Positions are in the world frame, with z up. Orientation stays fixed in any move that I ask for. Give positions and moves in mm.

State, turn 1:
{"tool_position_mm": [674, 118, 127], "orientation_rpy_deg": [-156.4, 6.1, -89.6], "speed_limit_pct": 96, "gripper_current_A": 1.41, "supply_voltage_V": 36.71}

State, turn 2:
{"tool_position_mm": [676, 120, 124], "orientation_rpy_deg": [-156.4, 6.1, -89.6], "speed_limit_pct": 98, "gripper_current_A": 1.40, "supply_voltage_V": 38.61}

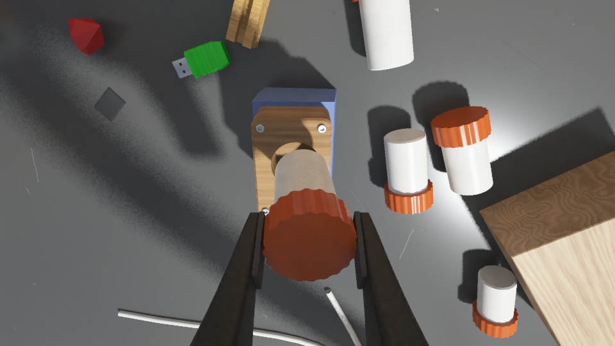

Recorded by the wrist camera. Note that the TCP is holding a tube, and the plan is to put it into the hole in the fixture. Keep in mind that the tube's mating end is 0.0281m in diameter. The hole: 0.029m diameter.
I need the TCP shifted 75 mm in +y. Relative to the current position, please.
[0, 75, 0]
